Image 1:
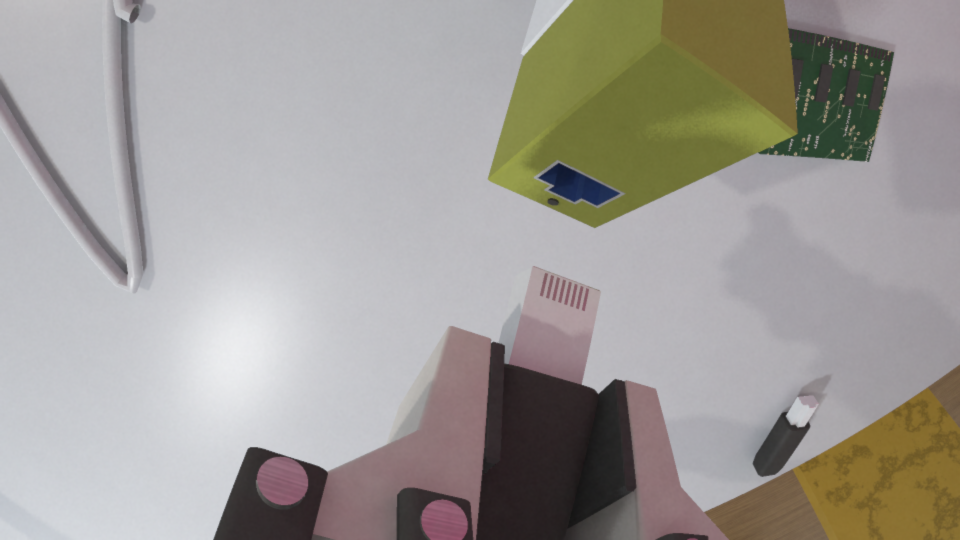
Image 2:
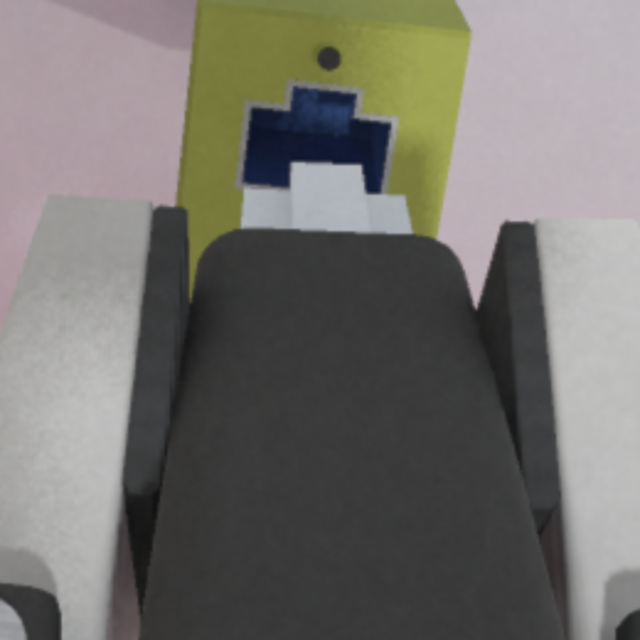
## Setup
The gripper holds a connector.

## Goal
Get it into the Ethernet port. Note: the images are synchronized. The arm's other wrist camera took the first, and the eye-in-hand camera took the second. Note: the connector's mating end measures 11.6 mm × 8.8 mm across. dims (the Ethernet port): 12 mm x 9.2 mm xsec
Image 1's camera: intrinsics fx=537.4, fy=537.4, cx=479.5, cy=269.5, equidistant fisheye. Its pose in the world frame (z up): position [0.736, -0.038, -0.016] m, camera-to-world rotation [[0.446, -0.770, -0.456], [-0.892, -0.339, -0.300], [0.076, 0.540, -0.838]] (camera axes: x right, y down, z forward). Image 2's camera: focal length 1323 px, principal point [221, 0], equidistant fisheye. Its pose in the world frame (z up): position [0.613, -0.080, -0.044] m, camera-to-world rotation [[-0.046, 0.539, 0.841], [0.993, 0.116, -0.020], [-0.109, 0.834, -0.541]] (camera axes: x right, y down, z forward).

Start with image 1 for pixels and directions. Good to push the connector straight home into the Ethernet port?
No. Roll the connector 4° clockwise, as seen from its rear end. Then slide it straight in.
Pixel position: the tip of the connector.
[558, 282]
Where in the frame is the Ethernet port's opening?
[579, 185]
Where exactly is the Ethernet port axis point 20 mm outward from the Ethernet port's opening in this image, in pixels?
[554, 301]
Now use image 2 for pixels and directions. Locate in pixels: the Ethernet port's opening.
[316, 153]
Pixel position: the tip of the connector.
[321, 232]
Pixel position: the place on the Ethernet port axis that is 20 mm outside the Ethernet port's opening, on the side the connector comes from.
[321, 250]
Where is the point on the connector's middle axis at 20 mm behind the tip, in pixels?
[328, 367]
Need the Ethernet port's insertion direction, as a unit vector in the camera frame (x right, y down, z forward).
[0.05, -0.24, 0.97]
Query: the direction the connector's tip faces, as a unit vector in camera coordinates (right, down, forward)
[0.05, -0.24, 0.97]
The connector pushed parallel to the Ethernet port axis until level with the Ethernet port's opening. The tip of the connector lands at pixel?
[316, 152]
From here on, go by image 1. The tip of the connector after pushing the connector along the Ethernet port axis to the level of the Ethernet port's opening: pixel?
[578, 185]
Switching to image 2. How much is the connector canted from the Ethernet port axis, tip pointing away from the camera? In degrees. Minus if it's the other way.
0
